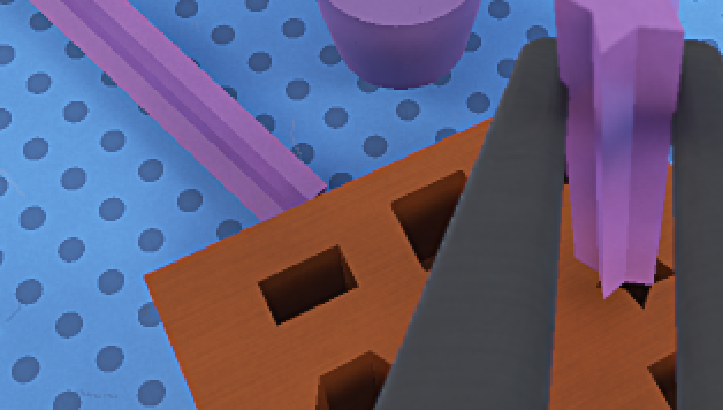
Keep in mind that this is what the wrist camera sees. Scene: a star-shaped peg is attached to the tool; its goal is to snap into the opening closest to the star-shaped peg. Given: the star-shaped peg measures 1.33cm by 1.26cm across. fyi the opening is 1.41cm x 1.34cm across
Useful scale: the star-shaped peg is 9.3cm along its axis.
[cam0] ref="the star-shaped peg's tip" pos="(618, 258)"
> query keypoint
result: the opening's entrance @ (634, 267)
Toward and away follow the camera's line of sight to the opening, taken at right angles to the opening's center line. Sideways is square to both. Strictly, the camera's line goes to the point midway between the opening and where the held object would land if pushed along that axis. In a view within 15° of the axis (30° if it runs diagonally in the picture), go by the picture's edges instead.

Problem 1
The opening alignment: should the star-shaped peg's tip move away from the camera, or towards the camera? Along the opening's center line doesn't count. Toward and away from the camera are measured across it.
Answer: away
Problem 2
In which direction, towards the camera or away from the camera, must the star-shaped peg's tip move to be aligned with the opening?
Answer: away
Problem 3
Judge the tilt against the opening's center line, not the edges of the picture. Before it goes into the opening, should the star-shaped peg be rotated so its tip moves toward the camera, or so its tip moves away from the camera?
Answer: It should be rotated so its tip moves toward the camera.
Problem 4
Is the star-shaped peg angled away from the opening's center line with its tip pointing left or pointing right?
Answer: right
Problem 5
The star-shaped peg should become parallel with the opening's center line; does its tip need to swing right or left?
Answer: left
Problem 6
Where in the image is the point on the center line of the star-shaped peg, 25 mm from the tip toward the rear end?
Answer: (619, 211)
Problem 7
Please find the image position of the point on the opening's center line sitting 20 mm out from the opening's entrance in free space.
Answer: (651, 224)
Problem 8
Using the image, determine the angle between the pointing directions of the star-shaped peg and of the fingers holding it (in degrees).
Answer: 63
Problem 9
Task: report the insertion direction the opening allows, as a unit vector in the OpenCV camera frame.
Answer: [-0.09, 0.49, 0.86]
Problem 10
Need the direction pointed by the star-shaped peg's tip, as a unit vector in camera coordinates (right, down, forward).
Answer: [0.03, 0.44, 0.90]
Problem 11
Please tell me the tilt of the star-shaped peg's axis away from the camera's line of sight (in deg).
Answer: 16
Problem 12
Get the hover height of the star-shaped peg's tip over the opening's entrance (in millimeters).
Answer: 6.9
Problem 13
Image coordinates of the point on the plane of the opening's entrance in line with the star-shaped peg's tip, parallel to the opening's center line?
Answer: (613, 272)
